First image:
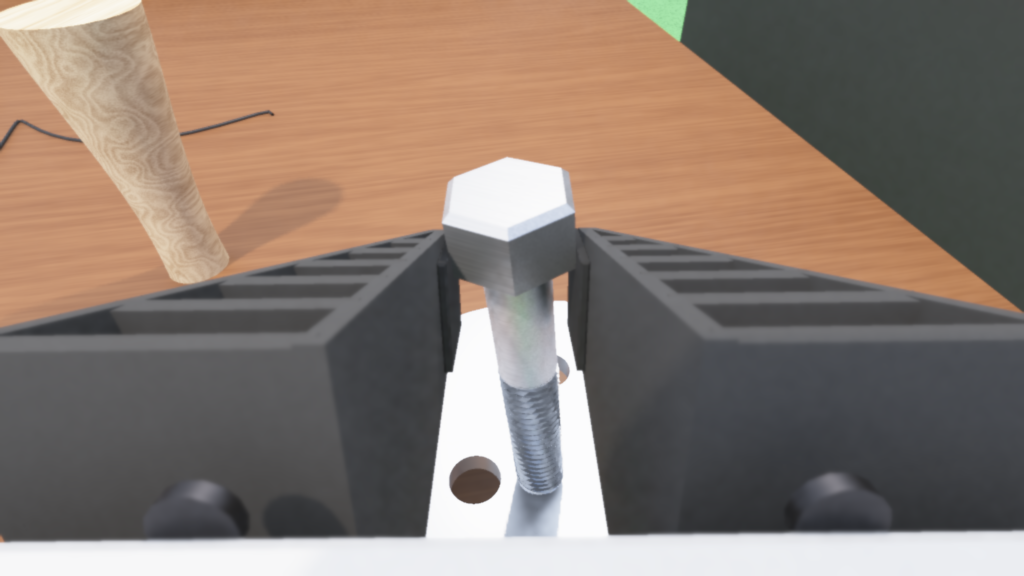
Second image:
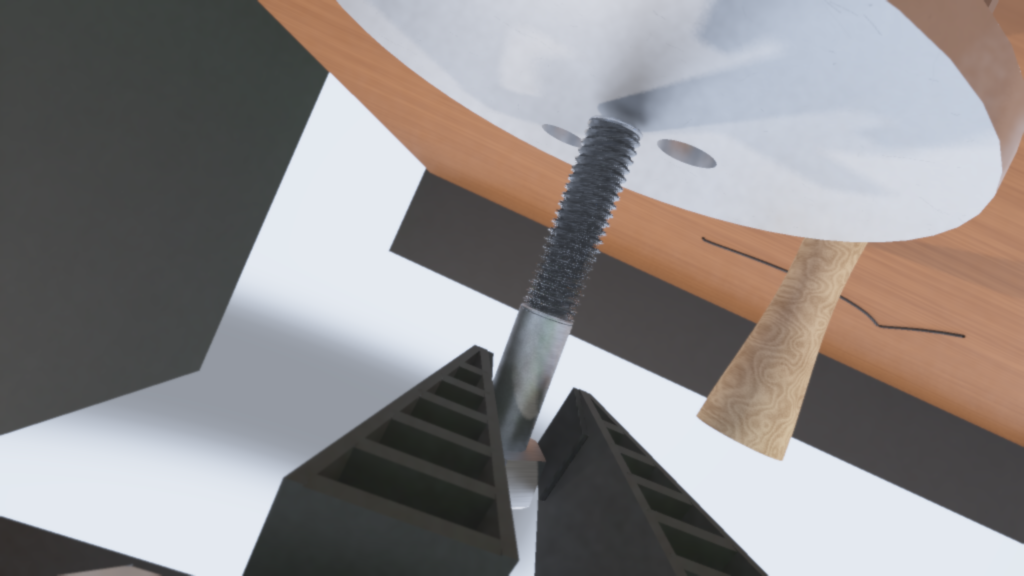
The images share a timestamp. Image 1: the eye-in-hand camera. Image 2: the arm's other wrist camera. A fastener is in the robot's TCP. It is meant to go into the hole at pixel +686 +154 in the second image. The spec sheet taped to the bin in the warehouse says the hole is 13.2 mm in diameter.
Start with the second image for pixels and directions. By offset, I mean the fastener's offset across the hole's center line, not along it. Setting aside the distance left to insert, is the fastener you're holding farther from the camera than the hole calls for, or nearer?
Nearer

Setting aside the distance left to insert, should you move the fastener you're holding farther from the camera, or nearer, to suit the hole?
Farther

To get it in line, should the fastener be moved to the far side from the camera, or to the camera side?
To the far side from the camera, 4.4 mm.

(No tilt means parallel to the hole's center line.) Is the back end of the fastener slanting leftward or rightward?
It slants rightward.

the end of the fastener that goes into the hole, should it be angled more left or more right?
right

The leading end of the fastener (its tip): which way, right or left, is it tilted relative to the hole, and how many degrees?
Left, 5°

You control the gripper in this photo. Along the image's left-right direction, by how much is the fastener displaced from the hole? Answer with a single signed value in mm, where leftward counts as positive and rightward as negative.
+15.4 mm

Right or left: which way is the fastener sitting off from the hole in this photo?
left
